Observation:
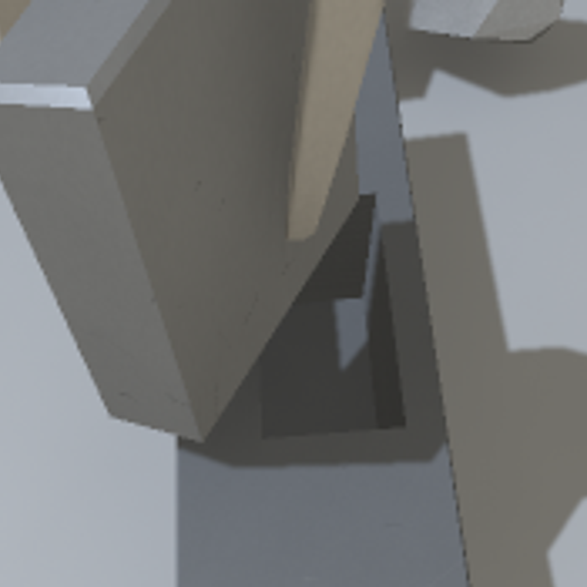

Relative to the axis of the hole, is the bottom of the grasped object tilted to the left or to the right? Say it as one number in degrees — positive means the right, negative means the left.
10

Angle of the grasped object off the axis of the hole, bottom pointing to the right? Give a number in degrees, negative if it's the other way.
10

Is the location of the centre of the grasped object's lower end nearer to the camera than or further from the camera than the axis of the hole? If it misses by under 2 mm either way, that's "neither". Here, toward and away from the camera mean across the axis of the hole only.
nearer

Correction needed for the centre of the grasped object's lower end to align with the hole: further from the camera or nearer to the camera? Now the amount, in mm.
further, 6.4 mm

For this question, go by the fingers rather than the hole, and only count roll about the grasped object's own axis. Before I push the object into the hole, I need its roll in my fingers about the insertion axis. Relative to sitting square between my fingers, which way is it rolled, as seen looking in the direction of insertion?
Clockwise

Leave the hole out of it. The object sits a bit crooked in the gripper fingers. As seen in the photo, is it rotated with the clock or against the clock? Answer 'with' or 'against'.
with

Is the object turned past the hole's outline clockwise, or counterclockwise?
clockwise

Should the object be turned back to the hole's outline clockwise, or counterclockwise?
counterclockwise

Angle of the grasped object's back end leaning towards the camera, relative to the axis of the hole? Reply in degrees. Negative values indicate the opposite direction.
1

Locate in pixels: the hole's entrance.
(323, 308)

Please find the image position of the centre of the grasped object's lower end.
(235, 314)

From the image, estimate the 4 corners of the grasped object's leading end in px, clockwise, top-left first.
(266, 200), (350, 210), (202, 440), (121, 418)

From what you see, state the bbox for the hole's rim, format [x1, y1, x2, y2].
[252, 193, 406, 438]

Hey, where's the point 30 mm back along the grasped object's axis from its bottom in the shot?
(174, 45)

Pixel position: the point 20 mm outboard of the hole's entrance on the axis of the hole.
(336, 149)

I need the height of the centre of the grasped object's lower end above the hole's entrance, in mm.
4.7 mm

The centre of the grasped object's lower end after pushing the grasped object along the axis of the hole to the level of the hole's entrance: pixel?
(237, 344)

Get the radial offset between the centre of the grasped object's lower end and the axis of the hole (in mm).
14.0 mm
